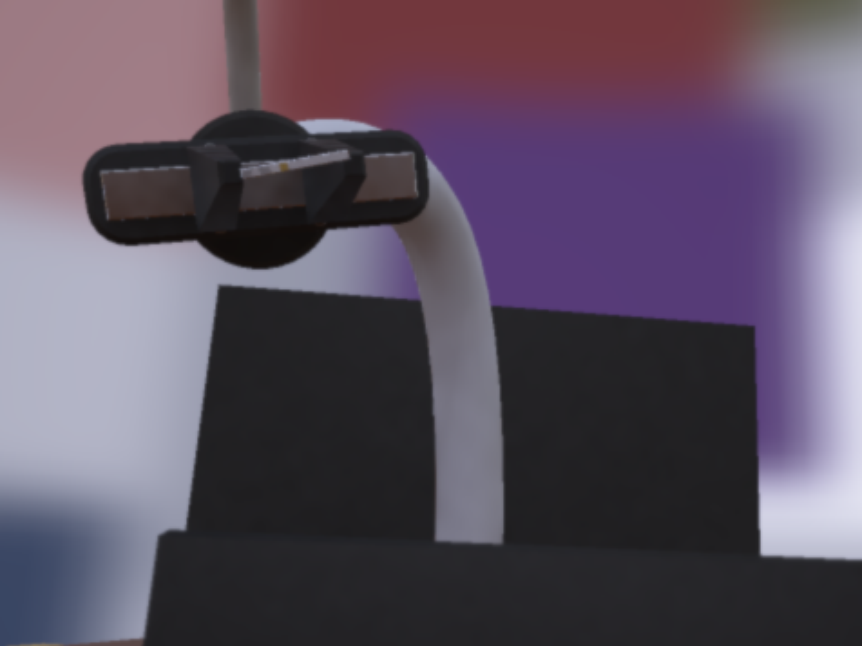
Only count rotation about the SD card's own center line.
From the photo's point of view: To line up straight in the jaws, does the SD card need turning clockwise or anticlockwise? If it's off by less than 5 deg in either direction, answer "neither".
Clockwise

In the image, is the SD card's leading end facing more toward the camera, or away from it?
Toward

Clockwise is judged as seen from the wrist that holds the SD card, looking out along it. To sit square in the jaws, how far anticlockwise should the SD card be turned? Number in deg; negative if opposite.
7.0

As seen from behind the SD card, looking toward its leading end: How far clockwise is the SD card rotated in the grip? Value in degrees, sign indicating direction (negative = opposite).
7.0
